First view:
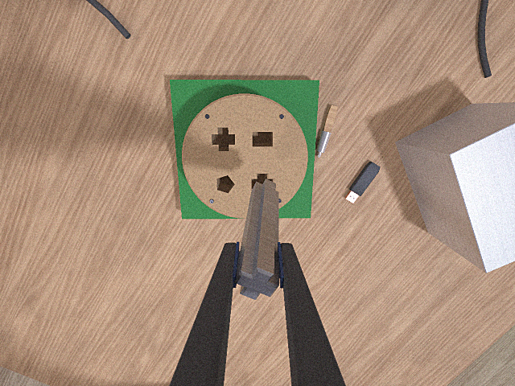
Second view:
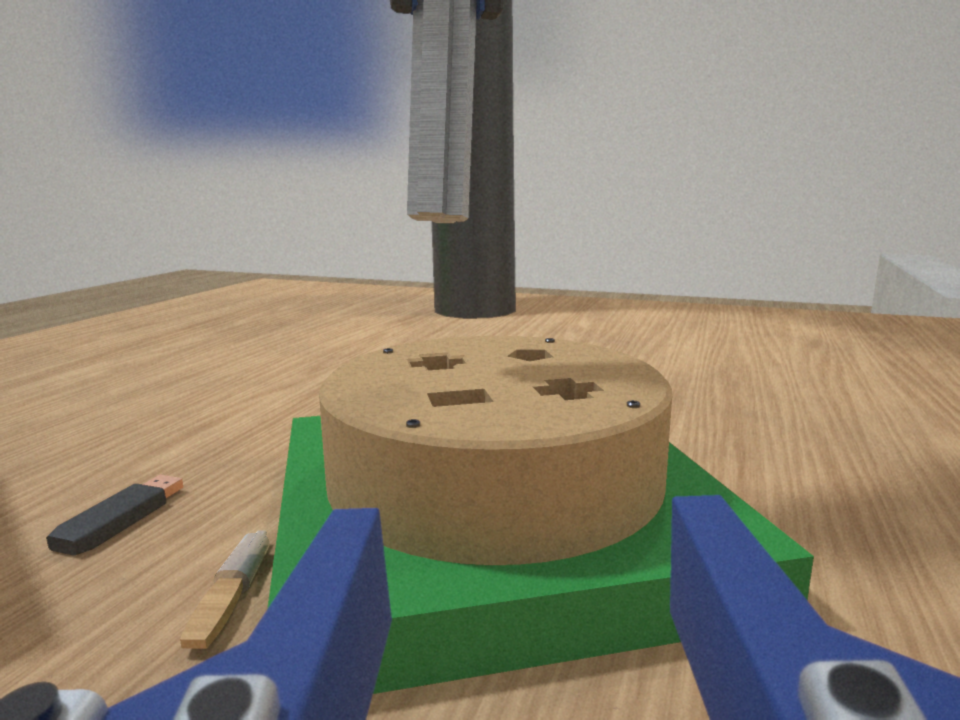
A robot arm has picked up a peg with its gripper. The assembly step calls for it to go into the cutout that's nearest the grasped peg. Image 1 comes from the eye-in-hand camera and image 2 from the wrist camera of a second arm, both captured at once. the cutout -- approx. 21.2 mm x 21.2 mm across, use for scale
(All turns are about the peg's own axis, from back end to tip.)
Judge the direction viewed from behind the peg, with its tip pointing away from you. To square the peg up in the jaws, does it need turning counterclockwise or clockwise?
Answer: counterclockwise

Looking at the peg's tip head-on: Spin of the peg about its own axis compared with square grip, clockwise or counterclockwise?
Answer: counterclockwise

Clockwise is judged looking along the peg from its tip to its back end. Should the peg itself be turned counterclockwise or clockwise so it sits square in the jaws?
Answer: clockwise
